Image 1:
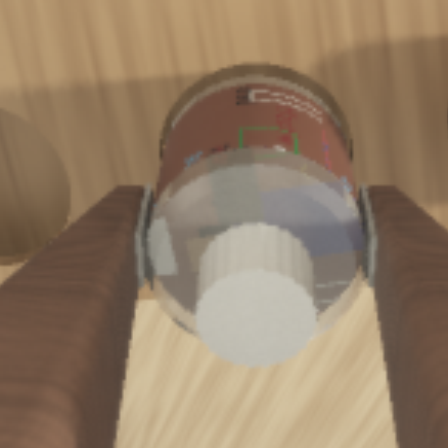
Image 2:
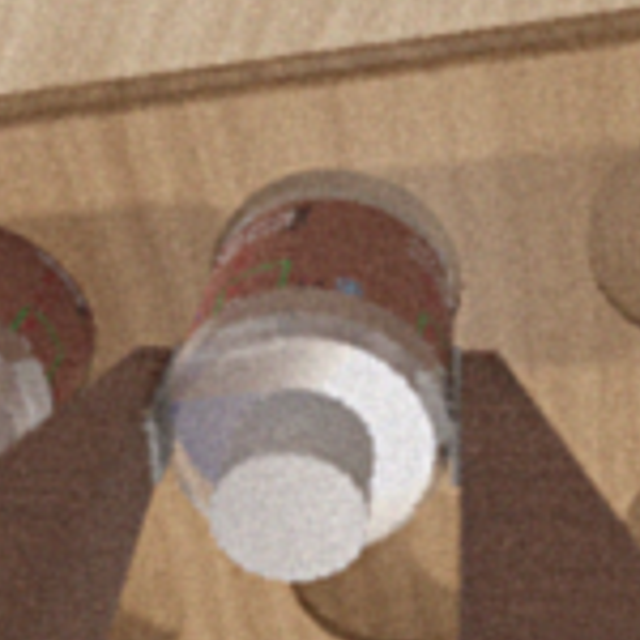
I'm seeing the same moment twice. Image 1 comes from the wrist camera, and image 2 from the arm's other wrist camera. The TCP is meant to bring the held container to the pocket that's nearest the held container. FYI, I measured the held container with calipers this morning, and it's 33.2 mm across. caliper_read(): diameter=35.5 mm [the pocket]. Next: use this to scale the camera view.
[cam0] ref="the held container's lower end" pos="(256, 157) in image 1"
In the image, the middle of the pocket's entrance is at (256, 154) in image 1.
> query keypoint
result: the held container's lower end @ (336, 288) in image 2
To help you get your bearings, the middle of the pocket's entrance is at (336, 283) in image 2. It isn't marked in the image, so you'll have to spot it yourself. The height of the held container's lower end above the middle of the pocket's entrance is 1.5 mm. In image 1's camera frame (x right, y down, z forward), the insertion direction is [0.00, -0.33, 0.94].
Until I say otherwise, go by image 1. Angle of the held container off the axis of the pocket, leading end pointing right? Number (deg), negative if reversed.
0

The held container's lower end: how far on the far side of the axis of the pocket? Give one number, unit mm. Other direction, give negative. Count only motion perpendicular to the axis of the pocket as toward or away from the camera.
-0.1
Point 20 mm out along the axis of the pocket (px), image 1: (256, 208)
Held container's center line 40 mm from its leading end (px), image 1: (256, 281)
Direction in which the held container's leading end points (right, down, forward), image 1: [0.00, -0.33, 0.94]
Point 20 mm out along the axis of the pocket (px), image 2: (321, 359)
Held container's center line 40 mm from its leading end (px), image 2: (300, 463)
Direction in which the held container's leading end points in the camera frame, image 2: [0.00, -0.43, 0.90]
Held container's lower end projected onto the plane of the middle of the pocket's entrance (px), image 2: (337, 283)
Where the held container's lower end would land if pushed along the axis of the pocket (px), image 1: (256, 153)
